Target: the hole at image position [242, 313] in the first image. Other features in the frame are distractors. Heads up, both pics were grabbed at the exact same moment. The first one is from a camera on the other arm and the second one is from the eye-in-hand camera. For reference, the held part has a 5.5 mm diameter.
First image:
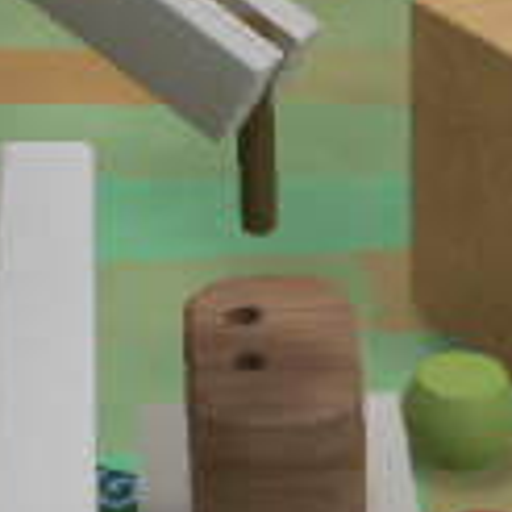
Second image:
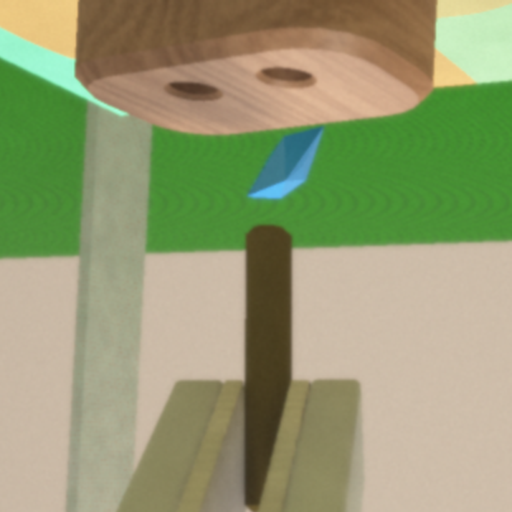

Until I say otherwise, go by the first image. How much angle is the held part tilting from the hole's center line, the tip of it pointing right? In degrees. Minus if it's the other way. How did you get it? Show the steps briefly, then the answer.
Tip at [259, 231]
30 mm back along its center line: [252, 44]
If it were straight, that would be at [252, 48]
The difference has a component of 0.1 px right
At about 6.89 px/mm, that's 0.1 / 6.89 = 0.0 mm
Its back end leans asin(0.0 / 30) = 0° that way
Final answer: 0
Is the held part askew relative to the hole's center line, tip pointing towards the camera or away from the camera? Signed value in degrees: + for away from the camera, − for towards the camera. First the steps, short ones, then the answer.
If it were straight, the held part would be seen about 62° from end-on
It's seen about 65° from end-on
Its back end leans 65 - 62 = 3° away from the camera, so its tip points towards the camera
Final answer: -3
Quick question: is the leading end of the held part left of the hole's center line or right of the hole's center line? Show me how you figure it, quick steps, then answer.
Tip at [259, 231], hole at [242, 313]
Gap along the axis ≈ 16.5 mm
Pushed straight in, it lands at [262, 324]
Its miss has a component of 20.1 px right
Scale that way ≈ 6.42 px/mm
Offset = 20.1 / 6.42 = 3.1 mm
Final answer: Right
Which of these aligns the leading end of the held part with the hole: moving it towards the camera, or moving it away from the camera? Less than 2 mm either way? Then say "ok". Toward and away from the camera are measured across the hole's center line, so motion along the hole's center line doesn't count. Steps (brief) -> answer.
The first image: tip at [259, 231], hole at [242, 313]
The second image: tip at [268, 228], hole at [286, 78]
Let g be the gap along the axis, d the offset away from the first image's camera, and s the offset to the right in the first image
s ≈ 3.1 mm
In the first image it looks 12.4 mm out along the axis: 0.86 g + 0.5 d = 12.4
In the second image it looks -1.2 mm across the axis (right is positive): 0.82 d + 0.58 s = -1.2
Solving: g = 16.5 mm, d = -3.7 mm
Final answer: Away
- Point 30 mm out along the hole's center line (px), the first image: [235, 141]
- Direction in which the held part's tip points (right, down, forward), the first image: [0.06, 0.90, 0.43]
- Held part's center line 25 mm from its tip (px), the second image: [268, 438]
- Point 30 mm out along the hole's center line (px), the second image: [273, 338]
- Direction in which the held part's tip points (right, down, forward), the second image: [-0.01, -1.00, 0.05]
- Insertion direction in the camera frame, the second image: [0.05, -1.00, 0.02]
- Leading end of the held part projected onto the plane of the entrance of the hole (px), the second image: [275, 90]
